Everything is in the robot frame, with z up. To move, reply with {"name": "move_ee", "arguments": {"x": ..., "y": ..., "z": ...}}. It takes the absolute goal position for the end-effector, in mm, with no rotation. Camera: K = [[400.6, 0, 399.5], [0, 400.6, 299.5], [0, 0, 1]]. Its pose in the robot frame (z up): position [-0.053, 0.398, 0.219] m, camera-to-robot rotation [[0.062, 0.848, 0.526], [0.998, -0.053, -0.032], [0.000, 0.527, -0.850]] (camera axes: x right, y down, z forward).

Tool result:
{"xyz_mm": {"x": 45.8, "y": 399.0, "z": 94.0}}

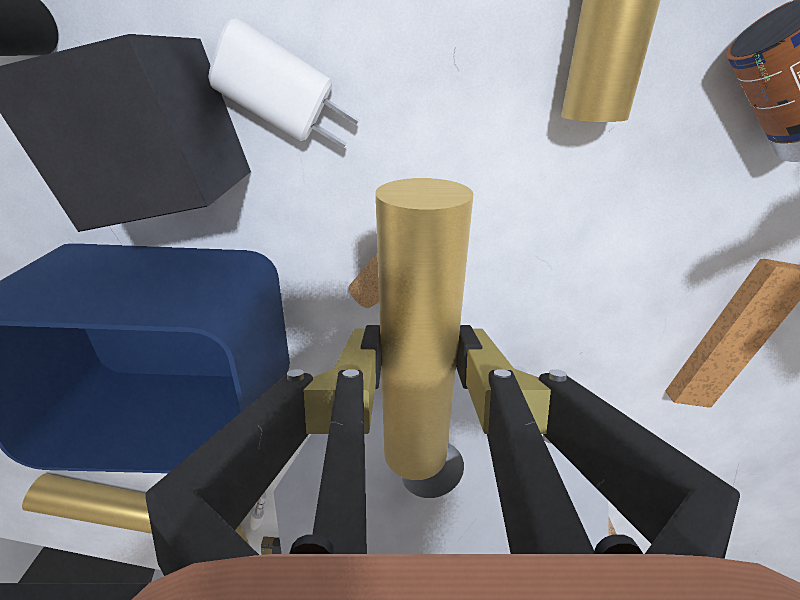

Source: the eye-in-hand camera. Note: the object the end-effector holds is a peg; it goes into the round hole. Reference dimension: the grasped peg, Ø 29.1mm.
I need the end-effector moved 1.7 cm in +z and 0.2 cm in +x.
{"name": "move_ee", "arguments": {"x": 47.8, "y": 399.0, "z": 111.0}}
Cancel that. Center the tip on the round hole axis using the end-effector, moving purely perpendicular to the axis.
{"name": "move_ee", "arguments": {"x": 44.9, "y": 404.0, "z": 93.9}}
